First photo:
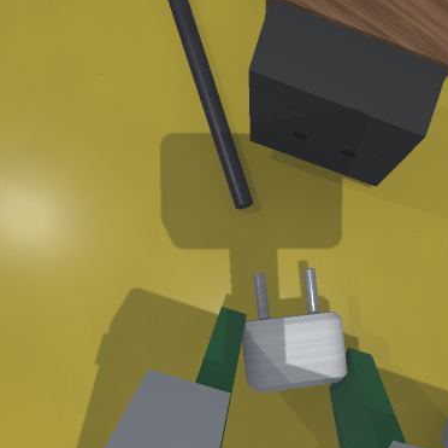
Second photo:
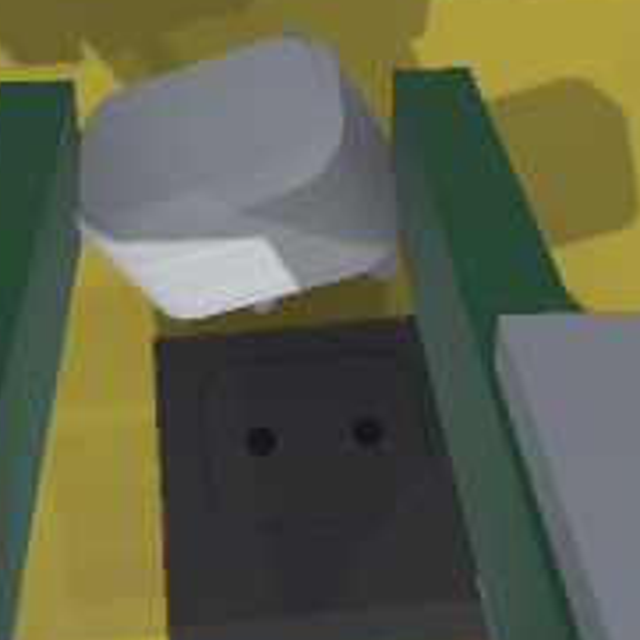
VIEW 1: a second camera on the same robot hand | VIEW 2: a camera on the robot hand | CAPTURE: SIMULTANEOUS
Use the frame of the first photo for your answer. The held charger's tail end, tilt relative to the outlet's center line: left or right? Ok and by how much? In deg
Right, 24°
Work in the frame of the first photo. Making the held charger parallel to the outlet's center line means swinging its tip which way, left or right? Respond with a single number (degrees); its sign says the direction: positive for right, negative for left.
24
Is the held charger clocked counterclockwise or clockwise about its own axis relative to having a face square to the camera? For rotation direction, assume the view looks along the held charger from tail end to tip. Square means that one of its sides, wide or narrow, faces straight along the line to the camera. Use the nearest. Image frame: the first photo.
Clockwise
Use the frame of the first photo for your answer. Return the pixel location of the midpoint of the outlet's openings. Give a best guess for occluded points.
(324, 144)
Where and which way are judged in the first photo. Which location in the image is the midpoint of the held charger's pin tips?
(284, 271)
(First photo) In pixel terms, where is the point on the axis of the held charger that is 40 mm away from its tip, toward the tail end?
(295, 376)
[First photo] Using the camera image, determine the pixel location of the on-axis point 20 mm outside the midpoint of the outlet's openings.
(307, 197)
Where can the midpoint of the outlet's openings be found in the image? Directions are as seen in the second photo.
(314, 435)
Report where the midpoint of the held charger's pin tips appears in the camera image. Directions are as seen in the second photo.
(323, 285)
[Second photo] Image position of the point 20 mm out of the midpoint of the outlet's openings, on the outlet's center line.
(317, 380)
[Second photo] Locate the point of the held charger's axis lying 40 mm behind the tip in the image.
(201, 135)
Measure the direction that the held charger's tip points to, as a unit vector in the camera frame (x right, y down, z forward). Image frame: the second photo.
[0.44, 0.57, 0.70]
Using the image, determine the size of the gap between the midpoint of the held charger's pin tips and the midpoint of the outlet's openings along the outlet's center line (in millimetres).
48 mm
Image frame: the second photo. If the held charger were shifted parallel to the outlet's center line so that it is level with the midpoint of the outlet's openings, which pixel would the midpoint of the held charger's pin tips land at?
(314, 435)
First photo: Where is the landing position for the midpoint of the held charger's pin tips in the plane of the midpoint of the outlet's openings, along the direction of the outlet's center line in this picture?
(324, 144)
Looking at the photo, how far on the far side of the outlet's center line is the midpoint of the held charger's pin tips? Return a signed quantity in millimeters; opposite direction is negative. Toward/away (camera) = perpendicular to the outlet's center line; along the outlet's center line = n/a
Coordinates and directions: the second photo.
0
